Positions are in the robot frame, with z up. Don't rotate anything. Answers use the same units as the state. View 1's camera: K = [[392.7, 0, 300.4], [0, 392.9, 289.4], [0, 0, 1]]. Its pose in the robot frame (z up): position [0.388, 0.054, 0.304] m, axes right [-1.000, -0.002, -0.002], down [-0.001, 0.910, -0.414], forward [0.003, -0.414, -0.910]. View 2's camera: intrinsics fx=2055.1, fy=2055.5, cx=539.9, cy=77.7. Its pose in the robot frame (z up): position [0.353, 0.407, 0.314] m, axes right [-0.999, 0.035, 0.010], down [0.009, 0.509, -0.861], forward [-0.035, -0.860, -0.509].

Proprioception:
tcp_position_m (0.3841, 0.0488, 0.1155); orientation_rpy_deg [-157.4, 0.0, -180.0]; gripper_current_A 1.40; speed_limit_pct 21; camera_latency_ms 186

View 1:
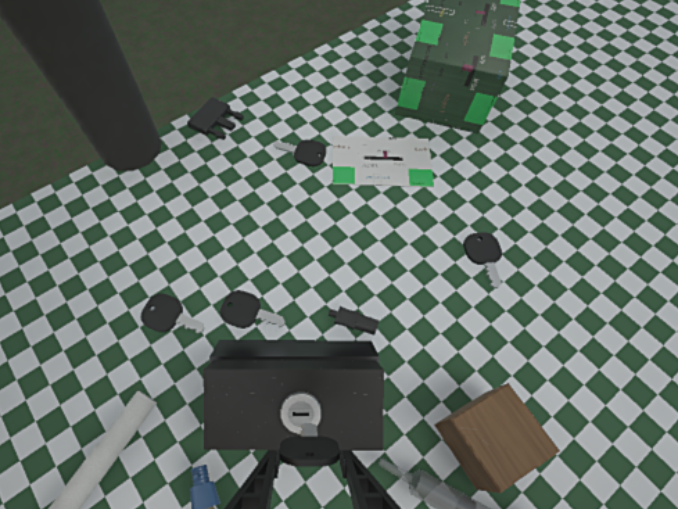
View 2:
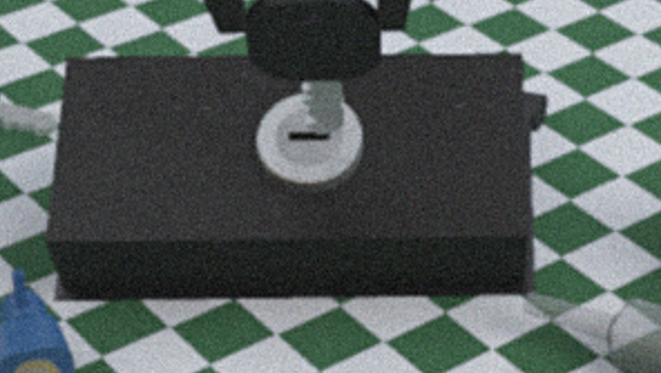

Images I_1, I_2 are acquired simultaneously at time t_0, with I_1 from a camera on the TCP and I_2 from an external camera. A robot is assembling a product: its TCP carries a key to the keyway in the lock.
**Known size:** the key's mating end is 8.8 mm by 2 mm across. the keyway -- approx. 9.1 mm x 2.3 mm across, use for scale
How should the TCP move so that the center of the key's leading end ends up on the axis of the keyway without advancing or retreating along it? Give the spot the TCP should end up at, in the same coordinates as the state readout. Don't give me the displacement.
(0.3880, 0.0462, 0.1168)
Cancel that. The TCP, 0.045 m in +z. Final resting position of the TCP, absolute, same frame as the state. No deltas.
(0.3841, 0.0488, 0.1605)
